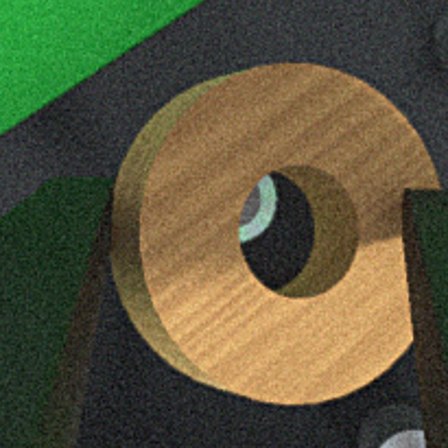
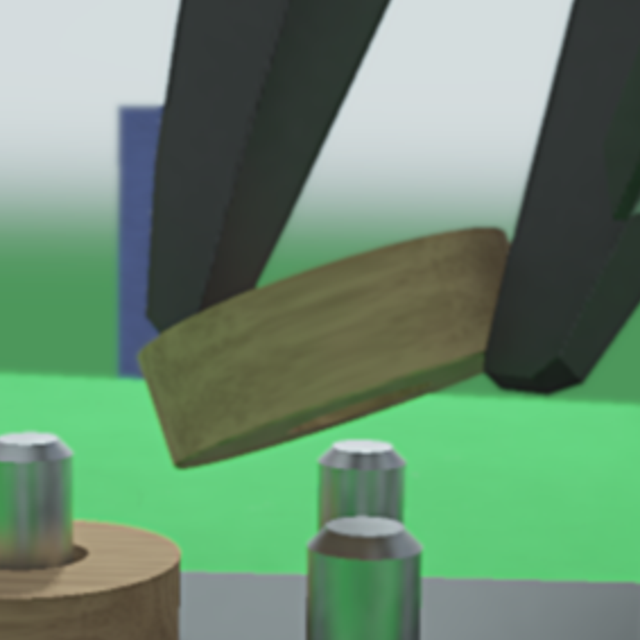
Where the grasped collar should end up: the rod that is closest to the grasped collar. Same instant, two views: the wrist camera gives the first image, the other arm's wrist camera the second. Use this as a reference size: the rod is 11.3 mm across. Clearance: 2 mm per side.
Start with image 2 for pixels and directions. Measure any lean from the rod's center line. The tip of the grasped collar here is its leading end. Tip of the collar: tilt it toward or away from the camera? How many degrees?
Away, 13°
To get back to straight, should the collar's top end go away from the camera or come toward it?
Toward
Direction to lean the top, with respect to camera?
Toward the camera.
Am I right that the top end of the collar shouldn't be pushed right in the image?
No
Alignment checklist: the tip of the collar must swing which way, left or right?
left
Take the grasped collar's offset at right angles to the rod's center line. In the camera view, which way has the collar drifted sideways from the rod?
To the left
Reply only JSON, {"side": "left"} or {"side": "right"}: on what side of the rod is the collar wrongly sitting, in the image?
{"side": "left"}
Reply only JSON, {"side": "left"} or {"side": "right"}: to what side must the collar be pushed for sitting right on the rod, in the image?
{"side": "right"}
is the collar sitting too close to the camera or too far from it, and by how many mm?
too far from the camera, 5.0 mm
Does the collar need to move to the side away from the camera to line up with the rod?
No
